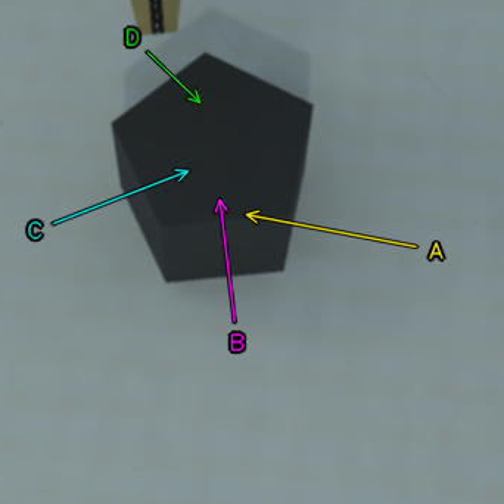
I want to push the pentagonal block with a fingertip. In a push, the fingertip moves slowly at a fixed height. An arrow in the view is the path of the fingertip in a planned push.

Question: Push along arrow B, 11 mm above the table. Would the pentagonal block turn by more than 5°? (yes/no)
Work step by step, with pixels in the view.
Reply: The push goes from (234, 322) to (219, 199).
In the view, it goes mostly up.
The center of mass is at (216, 175). Projected to the push's height, it's at (216, 190).
The push's line passes through the center of mass.
Pushing up, through the center of mass, slides it with almost no turn.
Answer: no
